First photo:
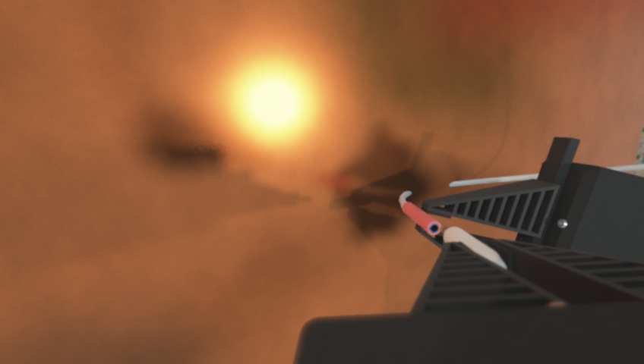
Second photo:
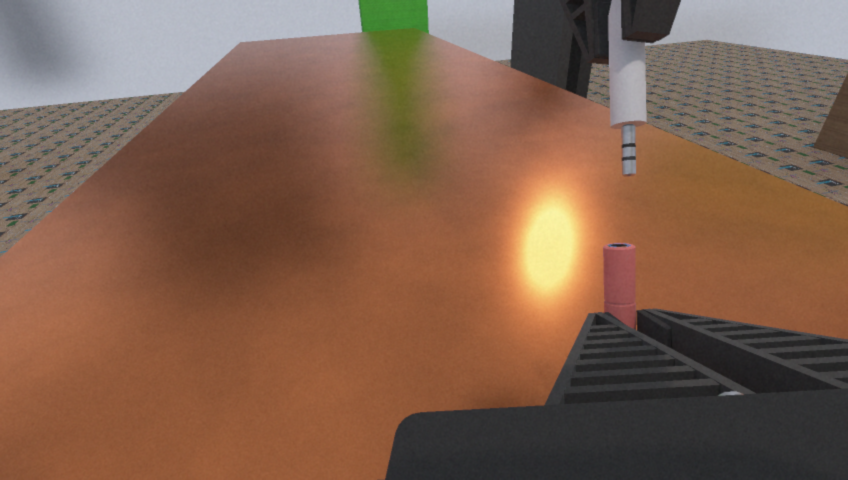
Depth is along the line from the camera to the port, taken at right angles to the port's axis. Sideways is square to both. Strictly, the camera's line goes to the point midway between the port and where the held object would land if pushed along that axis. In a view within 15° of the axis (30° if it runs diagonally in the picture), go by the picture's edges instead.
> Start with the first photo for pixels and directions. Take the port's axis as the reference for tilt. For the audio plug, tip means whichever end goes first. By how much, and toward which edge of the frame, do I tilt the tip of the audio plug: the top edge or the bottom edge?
5° toward the top edge
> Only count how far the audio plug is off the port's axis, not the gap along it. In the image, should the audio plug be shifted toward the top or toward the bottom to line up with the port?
Toward the bottom
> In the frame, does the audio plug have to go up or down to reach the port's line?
It has to go down in the frame.
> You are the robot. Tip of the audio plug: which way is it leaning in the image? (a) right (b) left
a
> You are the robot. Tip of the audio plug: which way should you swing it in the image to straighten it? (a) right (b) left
b
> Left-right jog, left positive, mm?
-3.8 mm
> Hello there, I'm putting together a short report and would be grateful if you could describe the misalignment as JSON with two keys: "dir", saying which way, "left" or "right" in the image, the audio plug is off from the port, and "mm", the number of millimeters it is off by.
{"dir": "left", "mm": 3.8}
